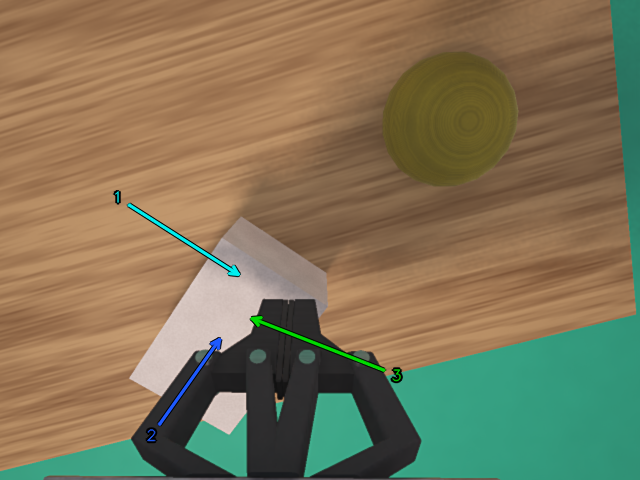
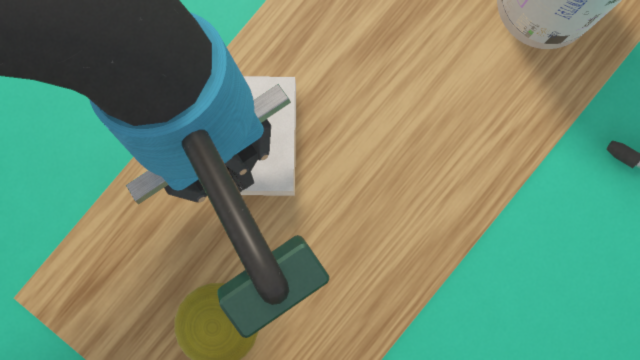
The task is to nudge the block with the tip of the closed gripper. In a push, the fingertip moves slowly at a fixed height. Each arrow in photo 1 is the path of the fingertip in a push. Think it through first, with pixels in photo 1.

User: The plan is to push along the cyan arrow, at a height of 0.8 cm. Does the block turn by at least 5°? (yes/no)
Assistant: Center of mass: [235, 321]
Path: [129, 205] to [238, 274]
Looking along the push, its line passes 1.5 cm left of the center of mass.
Pushing on the left turns it clockwise.
Answer: yes
